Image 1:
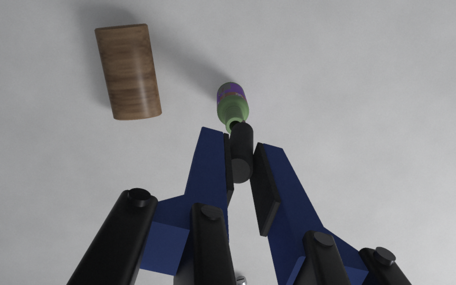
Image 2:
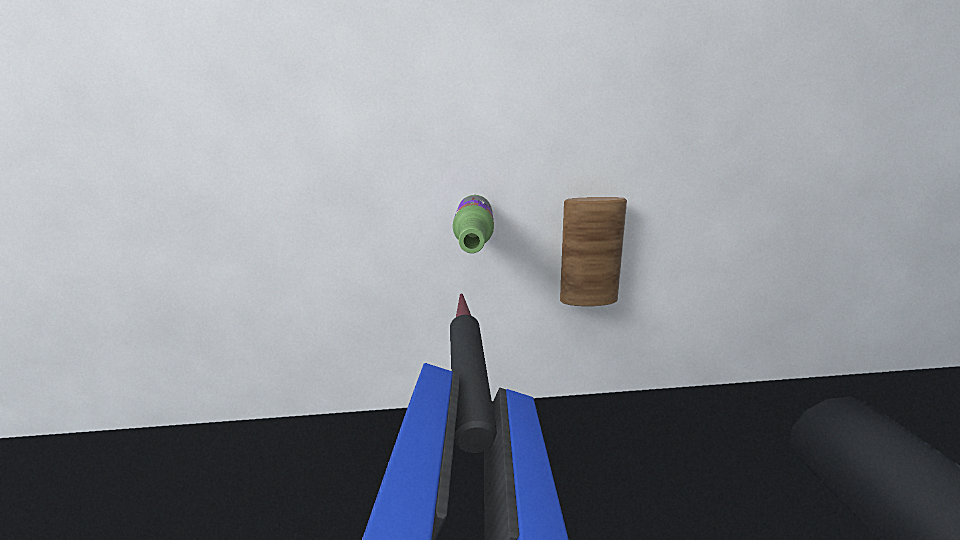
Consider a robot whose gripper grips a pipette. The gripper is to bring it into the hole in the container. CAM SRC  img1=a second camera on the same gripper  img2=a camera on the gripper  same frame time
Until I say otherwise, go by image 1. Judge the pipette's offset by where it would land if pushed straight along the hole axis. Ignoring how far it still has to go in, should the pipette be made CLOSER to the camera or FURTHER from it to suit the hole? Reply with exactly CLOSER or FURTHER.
FURTHER
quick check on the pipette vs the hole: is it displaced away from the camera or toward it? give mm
toward the camera, 13.6 mm
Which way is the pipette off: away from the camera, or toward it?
toward
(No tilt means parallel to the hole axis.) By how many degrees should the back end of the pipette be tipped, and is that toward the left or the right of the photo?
5°, toward the right.
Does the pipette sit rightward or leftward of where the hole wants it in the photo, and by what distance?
Rightward, 5.2 mm
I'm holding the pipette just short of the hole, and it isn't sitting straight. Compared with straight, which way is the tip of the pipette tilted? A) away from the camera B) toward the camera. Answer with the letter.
A
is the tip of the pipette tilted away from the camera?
yes
